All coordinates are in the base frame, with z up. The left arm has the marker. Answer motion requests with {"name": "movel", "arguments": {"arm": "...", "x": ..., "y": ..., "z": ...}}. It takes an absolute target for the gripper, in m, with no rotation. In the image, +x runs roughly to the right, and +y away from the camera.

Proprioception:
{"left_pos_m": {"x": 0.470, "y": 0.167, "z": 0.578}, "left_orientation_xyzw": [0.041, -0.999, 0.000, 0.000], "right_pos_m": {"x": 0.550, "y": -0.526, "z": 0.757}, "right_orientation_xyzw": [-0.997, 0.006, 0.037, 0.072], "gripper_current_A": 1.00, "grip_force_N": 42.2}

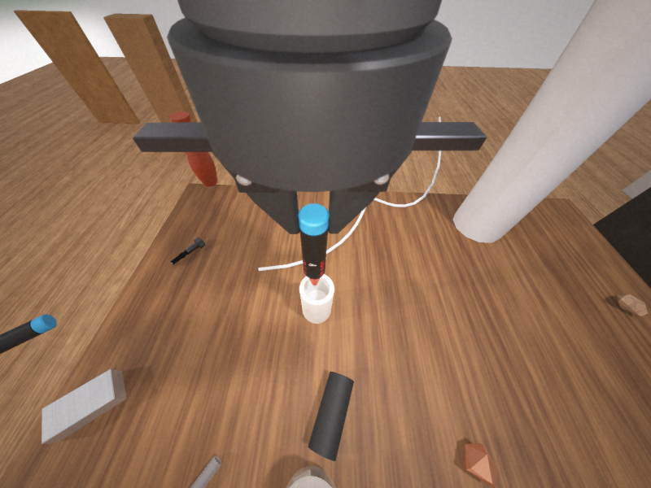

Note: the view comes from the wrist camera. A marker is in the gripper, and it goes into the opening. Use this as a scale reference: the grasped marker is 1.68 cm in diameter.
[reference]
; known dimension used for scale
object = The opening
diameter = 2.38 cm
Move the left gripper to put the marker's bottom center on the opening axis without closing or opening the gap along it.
{"name": "movel", "arguments": {"arm": "left", "x": 0.472, "y": 0.167, "z": 0.578}}
